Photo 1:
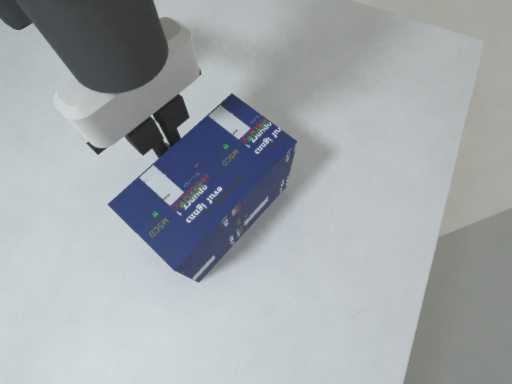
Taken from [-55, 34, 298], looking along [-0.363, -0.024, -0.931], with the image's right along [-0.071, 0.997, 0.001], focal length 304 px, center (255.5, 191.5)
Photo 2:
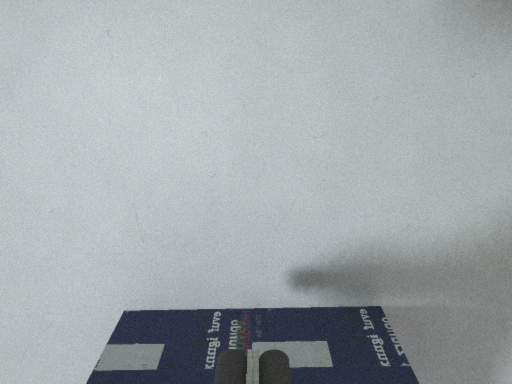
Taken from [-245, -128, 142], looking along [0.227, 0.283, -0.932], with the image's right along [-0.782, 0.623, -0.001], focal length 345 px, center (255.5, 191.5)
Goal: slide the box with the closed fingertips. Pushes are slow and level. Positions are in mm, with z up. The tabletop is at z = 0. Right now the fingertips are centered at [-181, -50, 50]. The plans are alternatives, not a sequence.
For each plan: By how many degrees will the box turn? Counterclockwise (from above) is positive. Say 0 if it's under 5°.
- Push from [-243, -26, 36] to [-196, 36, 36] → -32
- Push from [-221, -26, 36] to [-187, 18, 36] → -27
